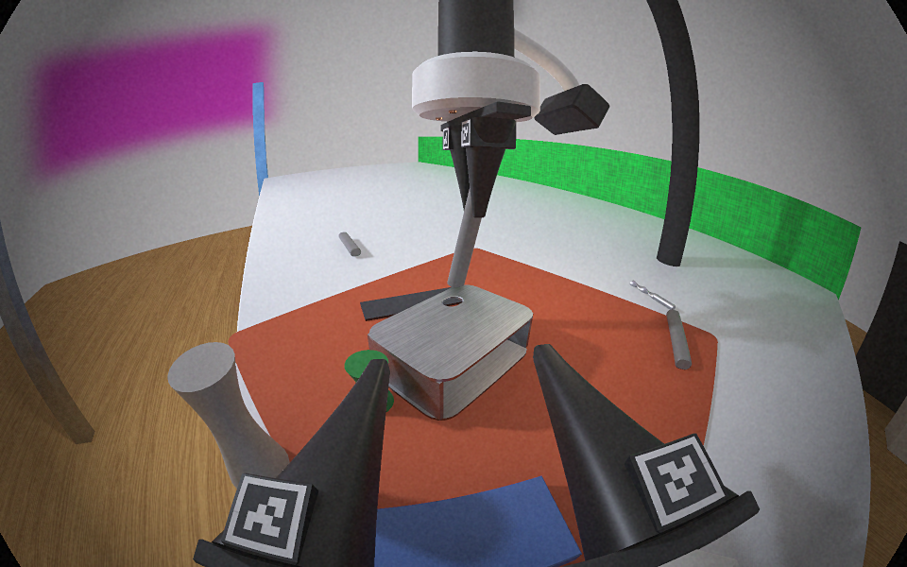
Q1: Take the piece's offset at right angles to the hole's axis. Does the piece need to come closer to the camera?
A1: Yes.
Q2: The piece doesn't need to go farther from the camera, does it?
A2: No, it doesn't.
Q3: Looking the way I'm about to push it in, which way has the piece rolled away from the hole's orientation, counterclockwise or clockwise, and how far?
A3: Clockwise, 10°.
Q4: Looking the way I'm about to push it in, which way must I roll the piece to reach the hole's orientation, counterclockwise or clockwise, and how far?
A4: Counterclockwise, 10°.
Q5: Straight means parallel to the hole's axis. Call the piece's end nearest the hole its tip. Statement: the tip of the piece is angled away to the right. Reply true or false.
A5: false
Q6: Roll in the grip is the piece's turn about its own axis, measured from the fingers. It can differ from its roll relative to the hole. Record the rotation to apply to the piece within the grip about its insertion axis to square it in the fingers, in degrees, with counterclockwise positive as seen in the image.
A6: -23°
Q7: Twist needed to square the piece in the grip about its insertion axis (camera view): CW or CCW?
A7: CW
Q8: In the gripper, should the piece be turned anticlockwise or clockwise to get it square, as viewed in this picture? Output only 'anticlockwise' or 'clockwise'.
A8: clockwise
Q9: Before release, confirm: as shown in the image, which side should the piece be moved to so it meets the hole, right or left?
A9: Left
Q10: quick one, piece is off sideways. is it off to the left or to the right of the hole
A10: to the right
